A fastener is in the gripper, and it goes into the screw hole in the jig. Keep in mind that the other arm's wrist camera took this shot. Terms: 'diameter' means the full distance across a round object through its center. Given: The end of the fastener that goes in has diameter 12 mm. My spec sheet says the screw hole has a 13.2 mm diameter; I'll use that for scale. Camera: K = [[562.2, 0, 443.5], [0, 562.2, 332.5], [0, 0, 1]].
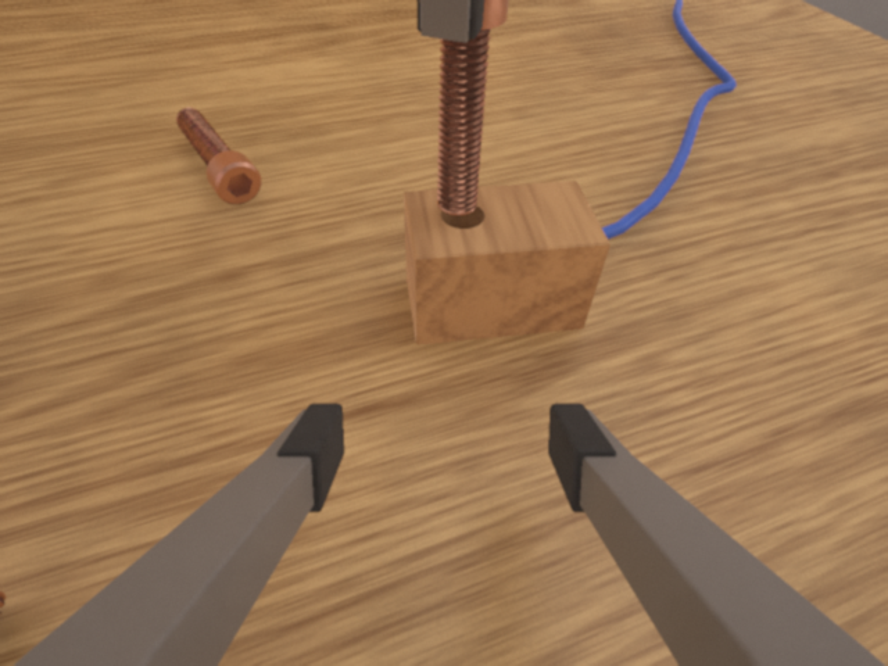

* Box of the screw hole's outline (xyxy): [440, 201, 484, 229]
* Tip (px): (456, 204)
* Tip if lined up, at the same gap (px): (463, 203)
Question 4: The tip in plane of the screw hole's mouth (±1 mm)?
No
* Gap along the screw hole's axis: 4.1 mm
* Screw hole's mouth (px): (462, 215)
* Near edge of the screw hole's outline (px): (462, 228)
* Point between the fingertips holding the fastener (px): (465, 8)
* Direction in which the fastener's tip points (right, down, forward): [-0.03, 0.69, 0.72]
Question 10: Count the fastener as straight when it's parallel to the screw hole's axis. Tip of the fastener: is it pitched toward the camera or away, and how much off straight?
Toward, 3°
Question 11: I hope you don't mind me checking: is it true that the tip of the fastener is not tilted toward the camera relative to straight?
No
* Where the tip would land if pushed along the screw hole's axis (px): (456, 216)
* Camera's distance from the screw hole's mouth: 17.2 cm
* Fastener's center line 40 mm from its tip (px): (464, 62)
